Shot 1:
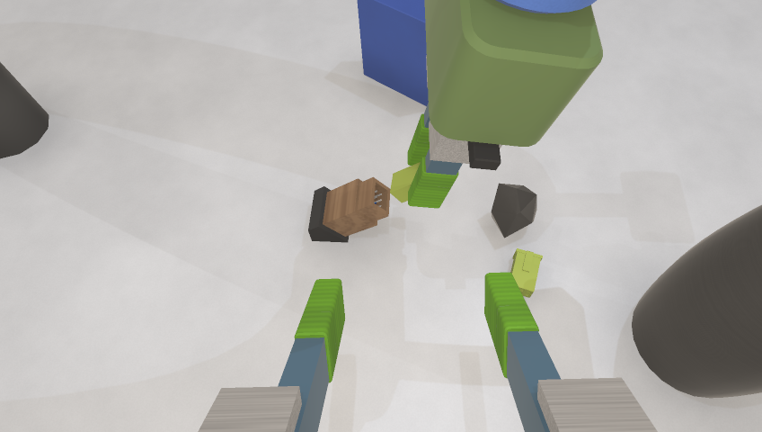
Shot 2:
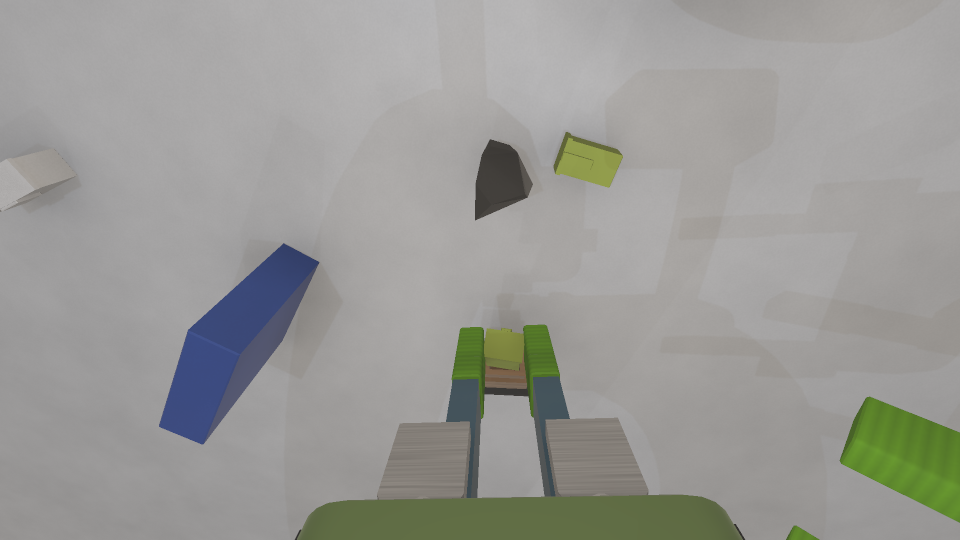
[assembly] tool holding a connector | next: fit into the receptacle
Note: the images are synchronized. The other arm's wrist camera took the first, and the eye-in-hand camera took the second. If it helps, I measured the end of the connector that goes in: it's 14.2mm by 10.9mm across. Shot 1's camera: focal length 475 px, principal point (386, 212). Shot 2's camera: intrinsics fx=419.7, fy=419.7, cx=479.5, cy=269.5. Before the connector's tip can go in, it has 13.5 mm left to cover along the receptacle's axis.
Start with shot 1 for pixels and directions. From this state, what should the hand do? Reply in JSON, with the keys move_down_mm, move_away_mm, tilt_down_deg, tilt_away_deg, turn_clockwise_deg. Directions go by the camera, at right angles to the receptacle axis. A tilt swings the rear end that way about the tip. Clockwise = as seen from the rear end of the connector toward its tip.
{"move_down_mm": 1.0, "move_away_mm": 1.2, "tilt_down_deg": 0, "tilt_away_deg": 0, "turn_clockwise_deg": -7}
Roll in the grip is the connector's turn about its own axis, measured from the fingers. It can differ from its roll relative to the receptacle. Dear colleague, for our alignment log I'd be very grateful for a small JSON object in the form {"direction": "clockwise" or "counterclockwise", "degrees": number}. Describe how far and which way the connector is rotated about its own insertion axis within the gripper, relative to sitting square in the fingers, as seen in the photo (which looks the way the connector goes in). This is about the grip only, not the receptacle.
{"direction": "clockwise", "degrees": 11}
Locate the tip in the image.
(396, 188)
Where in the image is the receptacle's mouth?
(380, 196)
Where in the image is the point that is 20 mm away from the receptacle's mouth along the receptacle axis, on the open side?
(407, 186)
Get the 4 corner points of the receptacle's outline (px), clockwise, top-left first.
(375, 182), (387, 190), (386, 211), (373, 203)
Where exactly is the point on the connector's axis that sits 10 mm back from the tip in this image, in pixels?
(410, 182)
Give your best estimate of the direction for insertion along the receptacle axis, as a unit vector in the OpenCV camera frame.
[-0.76, 0.28, 0.58]
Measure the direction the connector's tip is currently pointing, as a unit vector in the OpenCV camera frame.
[-0.76, 0.28, 0.58]
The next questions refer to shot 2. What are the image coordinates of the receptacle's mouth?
(504, 357)
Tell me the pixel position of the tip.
(504, 356)
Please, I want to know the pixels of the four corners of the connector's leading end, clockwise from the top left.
(490, 341), (521, 346), (518, 370), (486, 365)
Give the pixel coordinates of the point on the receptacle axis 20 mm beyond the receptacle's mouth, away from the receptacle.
(504, 349)
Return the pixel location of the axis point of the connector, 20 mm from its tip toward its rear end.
(504, 347)
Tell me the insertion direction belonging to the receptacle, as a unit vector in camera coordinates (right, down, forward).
[0.06, 0.37, 0.93]
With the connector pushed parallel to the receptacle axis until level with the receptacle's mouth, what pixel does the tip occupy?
(504, 361)
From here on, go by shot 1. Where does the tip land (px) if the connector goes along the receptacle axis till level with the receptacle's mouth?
(379, 195)
